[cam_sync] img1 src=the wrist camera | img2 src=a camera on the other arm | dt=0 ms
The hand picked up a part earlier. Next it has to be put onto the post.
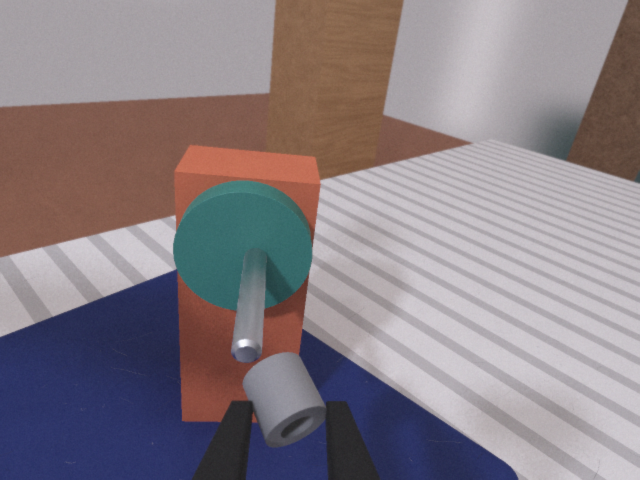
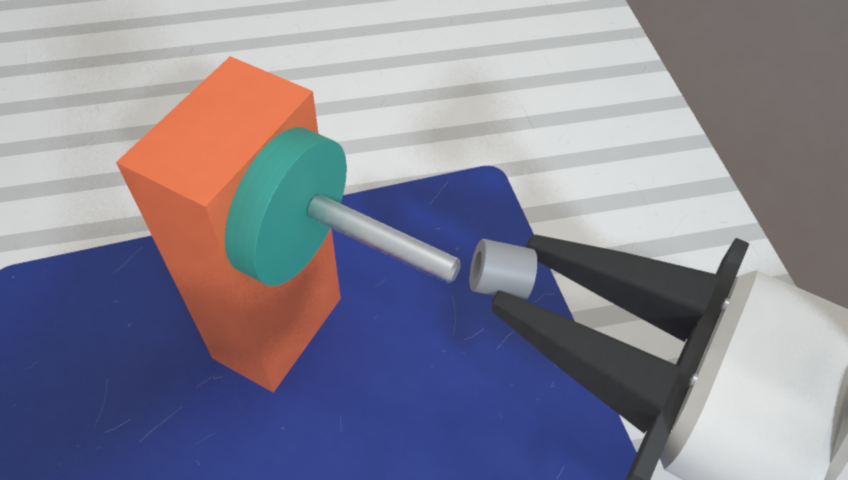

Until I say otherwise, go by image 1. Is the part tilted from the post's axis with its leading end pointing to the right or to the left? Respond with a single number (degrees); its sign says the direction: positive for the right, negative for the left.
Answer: -23.8

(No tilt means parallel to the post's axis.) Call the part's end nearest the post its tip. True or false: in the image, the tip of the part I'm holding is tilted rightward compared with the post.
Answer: False

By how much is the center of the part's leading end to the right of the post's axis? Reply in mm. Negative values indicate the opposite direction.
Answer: 9

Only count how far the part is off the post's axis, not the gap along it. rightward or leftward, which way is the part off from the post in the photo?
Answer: rightward

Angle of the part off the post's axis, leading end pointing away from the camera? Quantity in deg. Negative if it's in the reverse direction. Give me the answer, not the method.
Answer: -13.9

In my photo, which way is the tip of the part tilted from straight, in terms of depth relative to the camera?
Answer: Toward the camera

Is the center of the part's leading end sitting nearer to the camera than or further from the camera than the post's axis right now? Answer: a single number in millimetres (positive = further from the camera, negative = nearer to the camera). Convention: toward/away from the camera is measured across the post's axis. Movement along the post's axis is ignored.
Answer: 3

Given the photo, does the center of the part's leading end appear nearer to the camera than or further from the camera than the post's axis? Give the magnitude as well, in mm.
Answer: Further, 3 mm
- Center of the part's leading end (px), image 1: (272, 372)
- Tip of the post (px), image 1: (246, 354)
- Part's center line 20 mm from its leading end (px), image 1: (295, 422)
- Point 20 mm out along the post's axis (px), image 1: (242, 398)
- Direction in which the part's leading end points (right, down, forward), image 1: [-0.45, -0.64, 0.62]
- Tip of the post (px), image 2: (456, 272)
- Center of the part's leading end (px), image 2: (477, 265)
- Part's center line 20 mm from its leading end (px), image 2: (523, 274)
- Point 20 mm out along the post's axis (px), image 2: (501, 294)
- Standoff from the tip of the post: 5 mm
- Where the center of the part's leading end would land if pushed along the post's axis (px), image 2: (466, 259)
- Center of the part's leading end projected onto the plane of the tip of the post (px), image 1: (272, 361)

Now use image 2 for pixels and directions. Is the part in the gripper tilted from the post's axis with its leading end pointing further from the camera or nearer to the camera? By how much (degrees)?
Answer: Nearer, 24.0°

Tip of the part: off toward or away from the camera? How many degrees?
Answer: Toward, 24.0°

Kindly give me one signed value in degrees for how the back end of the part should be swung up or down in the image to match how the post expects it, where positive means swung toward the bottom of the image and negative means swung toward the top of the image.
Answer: +13.6°

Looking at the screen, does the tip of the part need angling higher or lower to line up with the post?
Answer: Higher
